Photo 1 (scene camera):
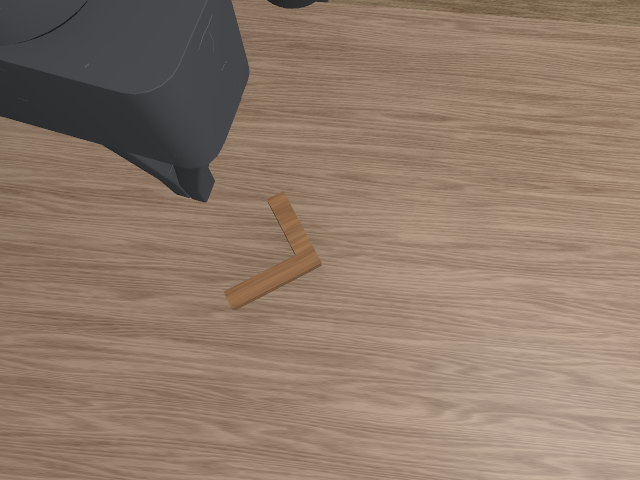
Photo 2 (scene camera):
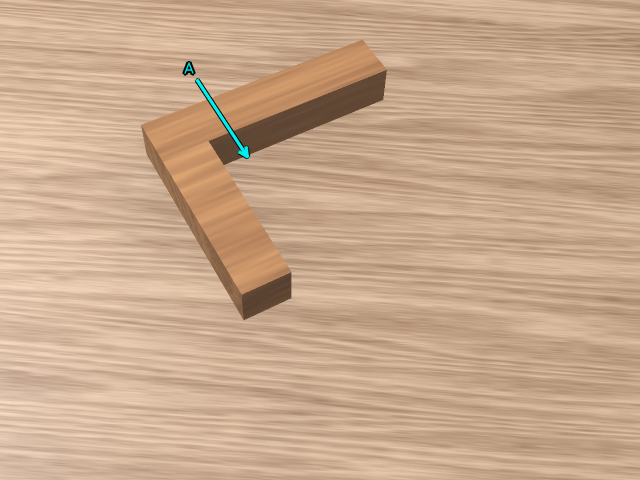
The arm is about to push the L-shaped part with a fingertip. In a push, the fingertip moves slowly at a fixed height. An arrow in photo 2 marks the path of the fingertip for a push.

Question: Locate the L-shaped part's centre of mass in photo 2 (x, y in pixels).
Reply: (251, 156)
